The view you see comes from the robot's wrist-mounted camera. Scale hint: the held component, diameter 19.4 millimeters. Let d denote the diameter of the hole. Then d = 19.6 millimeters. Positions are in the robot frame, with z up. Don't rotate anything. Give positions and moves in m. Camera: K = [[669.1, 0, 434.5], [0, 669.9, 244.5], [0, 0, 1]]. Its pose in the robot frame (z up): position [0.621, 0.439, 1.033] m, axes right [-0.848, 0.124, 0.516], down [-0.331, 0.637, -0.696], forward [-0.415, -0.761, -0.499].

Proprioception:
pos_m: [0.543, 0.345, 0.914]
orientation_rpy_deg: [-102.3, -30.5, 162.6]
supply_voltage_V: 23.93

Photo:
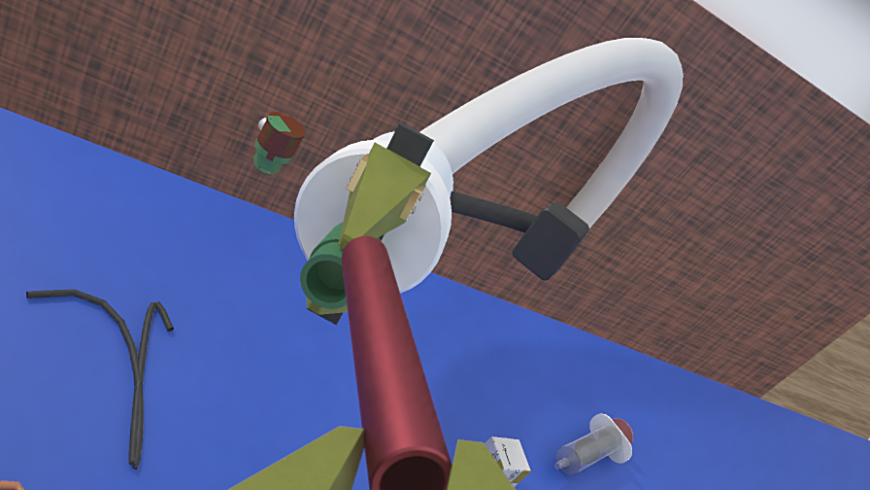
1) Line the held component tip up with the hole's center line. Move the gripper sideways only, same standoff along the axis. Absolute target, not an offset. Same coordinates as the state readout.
[0.551, 0.346, 0.894]

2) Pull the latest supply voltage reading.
23.93 V
